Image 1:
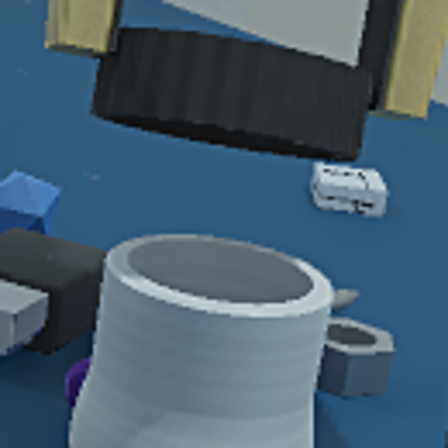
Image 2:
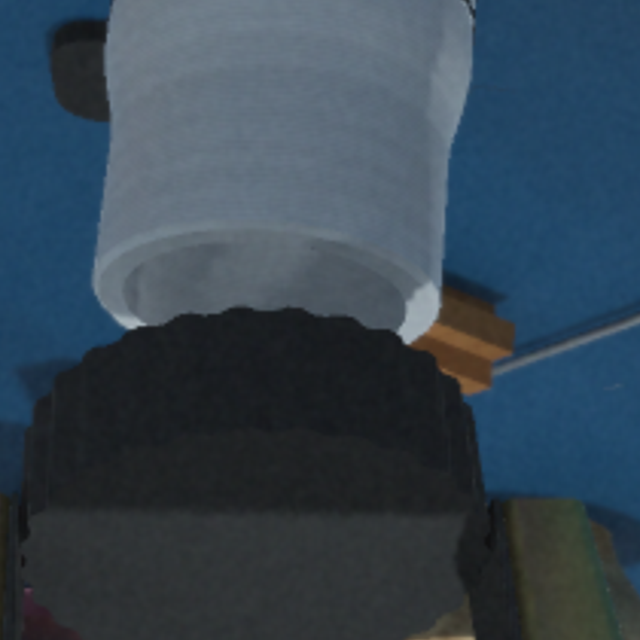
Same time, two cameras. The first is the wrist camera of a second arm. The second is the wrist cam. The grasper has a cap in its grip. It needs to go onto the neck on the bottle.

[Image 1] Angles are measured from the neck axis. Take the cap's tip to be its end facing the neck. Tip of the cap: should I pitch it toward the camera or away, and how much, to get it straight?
Away, 18°

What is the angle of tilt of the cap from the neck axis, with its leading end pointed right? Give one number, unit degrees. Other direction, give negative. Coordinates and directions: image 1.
-1

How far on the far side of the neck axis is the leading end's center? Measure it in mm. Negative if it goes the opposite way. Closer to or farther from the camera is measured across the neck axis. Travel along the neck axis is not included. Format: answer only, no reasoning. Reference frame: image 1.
7.7

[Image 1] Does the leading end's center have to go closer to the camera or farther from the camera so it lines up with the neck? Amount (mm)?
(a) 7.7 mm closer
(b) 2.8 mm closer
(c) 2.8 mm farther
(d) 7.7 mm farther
a

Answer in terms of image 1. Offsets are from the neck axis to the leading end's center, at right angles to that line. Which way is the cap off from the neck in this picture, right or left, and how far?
Left, 2.8 mm
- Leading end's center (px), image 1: [223, 137]
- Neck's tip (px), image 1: [220, 270]
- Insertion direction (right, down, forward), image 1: [-0.12, 0.92, 0.38]
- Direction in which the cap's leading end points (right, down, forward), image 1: [-0.18, 0.98, 0.08]
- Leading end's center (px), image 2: [246, 451]
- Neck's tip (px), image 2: [262, 305]
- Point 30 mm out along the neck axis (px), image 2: [235, 597]
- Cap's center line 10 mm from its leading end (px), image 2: [251, 543]
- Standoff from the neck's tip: 18.3 mm
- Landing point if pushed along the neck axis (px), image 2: [264, 270]
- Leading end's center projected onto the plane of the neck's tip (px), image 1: [204, 252]

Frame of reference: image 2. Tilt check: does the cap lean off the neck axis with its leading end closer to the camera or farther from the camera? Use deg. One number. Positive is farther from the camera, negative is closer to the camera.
16

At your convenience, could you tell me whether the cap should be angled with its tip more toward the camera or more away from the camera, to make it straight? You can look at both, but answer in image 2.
Toward
